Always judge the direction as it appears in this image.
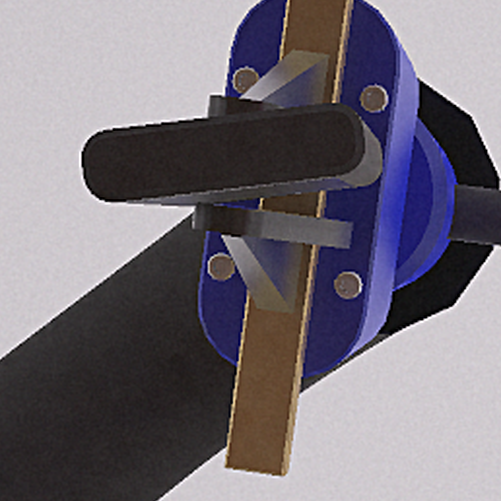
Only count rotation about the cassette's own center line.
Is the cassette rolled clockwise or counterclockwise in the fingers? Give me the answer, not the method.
Counterclockwise
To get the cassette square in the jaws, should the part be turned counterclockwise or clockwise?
Clockwise
